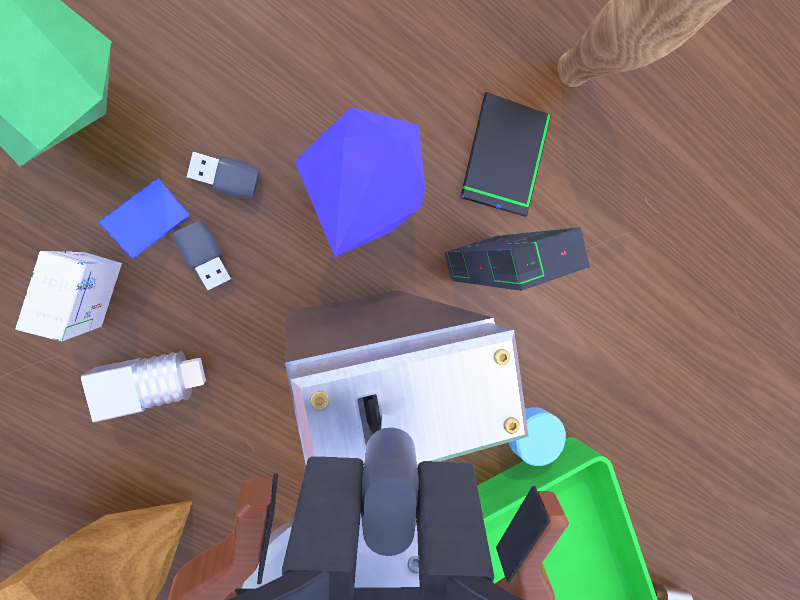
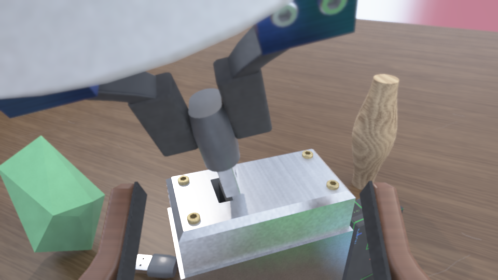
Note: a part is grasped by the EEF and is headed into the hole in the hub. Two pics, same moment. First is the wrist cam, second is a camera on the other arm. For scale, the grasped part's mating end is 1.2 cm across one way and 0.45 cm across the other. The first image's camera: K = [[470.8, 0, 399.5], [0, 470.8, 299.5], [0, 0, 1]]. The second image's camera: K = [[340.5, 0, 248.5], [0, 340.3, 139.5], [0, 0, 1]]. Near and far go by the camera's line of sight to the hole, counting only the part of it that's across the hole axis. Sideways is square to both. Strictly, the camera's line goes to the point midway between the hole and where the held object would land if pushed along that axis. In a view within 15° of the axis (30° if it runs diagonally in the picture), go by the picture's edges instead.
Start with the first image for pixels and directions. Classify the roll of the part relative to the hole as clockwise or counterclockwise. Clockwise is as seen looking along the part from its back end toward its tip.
Clockwise
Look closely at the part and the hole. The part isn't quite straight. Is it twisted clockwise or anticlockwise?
clockwise
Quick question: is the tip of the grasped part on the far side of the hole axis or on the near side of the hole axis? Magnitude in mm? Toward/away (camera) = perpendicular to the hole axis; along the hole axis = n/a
4.2 mm to the far side
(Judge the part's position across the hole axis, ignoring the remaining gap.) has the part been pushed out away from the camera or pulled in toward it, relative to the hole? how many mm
pushed out away from the camera, 4.2 mm
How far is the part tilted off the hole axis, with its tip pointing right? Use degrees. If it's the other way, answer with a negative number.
13
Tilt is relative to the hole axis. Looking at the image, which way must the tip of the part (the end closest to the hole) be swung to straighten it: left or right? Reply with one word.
left
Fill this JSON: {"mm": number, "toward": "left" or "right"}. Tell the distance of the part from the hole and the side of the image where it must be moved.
{"mm": 1.7, "toward": "left"}
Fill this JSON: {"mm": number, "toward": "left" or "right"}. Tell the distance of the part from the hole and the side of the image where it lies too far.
{"mm": 1.7, "toward": "right"}
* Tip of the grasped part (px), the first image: (389, 439)
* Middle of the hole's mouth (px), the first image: (371, 420)
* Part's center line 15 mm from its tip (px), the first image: (389, 472)
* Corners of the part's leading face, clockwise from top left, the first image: (381, 413), (401, 414), (398, 464), (378, 463)
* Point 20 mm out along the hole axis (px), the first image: (389, 454)
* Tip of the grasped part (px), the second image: (232, 182)
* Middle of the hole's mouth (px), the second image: (221, 189)
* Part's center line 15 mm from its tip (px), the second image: (219, 145)
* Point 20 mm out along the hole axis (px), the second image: (217, 137)
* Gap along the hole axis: 4.9 mm
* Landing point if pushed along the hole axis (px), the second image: (232, 194)
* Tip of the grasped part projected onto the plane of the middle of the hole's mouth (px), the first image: (385, 431)
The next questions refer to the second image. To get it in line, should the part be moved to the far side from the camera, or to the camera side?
To the far side from the camera, 2.7 mm.
